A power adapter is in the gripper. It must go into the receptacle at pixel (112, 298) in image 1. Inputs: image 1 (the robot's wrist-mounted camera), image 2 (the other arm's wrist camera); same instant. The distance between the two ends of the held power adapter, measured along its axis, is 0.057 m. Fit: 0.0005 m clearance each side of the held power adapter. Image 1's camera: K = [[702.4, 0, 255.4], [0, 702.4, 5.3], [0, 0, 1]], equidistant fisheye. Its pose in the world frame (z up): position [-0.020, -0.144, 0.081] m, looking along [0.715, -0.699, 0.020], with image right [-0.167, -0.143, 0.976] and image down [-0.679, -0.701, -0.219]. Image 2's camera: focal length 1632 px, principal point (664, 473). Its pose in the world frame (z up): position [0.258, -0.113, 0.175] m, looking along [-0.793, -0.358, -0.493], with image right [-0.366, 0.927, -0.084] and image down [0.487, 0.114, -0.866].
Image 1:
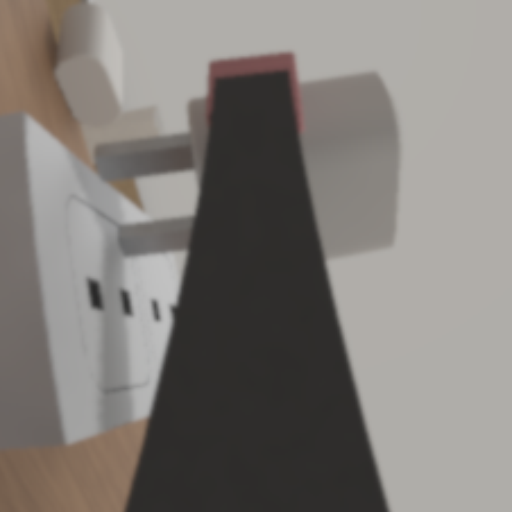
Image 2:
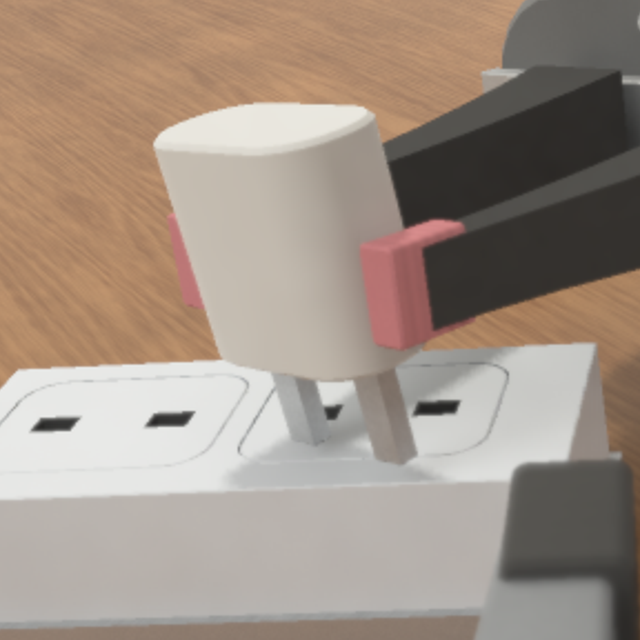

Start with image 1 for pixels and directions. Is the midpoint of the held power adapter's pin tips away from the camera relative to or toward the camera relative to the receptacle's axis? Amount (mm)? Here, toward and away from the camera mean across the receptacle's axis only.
Away, 2.9 mm

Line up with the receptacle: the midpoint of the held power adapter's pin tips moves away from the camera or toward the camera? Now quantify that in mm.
Toward, 2.9 mm

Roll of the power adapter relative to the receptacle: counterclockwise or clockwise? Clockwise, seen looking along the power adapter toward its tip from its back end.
Clockwise

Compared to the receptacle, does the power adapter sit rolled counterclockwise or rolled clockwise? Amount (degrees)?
Clockwise, 33.8°

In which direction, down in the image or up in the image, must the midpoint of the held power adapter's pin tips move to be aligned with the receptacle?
Down

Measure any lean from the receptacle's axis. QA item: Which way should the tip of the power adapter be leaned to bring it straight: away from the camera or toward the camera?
The tip should be leaned 4.6° away from the camera.

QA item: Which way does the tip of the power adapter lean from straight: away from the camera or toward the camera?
The tip leans 4.6° toward the camera.

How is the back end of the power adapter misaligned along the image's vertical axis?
Tilted down

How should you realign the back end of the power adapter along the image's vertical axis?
Tilt it up
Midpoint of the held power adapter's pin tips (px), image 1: (109, 204)
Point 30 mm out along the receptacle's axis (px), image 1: (262, 270)
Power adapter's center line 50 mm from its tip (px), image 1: (354, 168)
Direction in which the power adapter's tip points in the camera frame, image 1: [-0.99, 0.14, -0.08]
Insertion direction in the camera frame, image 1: [-0.98, 0.22, -0.02]
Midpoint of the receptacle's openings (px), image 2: (377, 410)
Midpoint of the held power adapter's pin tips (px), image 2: (353, 449)
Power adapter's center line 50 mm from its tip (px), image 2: (272, 166)
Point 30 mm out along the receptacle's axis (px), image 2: (347, 256)
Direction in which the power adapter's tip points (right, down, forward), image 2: [0.17, 0.88, 0.44]
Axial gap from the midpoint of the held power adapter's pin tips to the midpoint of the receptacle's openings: 2.5 mm
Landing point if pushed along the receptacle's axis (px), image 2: (356, 462)
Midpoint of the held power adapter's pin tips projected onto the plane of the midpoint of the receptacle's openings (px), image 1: (97, 206)

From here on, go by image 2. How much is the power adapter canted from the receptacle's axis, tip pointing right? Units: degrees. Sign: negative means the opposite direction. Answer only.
4.1
